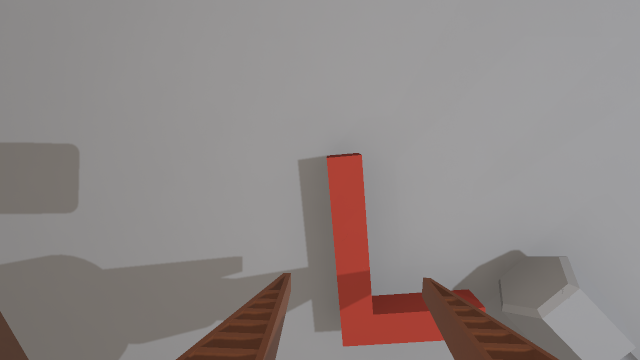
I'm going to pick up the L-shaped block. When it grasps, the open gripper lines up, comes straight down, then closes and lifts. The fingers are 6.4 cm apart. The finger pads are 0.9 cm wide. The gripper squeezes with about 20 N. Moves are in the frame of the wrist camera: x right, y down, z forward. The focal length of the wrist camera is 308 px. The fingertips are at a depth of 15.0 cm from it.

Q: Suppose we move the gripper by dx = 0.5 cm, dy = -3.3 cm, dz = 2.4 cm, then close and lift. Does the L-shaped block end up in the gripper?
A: Yes

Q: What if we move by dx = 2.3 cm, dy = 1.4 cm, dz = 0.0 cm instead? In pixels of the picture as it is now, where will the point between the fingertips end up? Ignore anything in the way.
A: (402, 313)

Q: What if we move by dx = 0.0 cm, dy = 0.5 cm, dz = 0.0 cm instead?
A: (356, 294)

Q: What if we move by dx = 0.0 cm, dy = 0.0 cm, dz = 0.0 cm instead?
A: (356, 284)

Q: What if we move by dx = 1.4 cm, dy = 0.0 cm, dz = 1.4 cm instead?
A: (379, 275)
